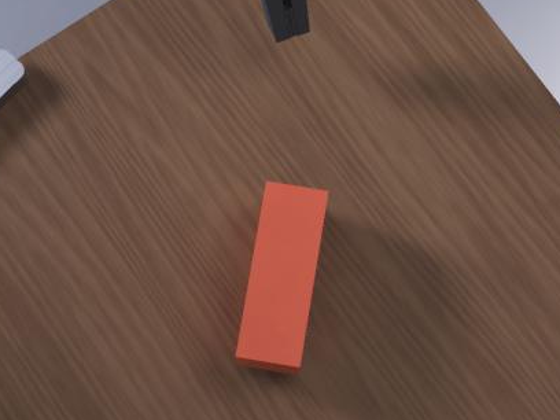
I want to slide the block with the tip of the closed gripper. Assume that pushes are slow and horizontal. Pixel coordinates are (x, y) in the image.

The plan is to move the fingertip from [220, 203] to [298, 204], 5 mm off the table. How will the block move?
It slides, and turns clockwise by about 25° (seen from above).
